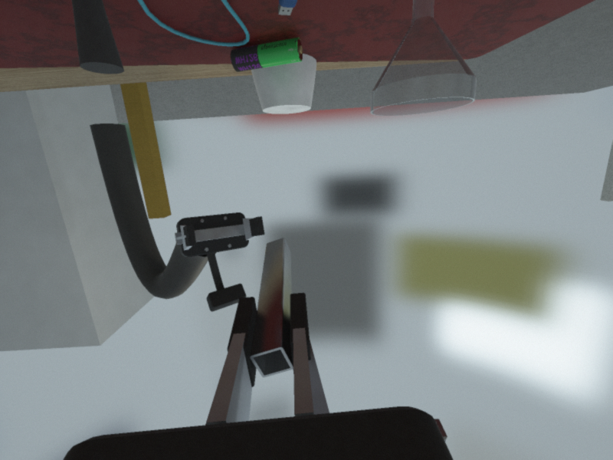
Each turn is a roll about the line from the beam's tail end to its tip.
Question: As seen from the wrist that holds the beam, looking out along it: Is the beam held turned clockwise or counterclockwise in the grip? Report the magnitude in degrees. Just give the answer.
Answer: 16° counterclockwise
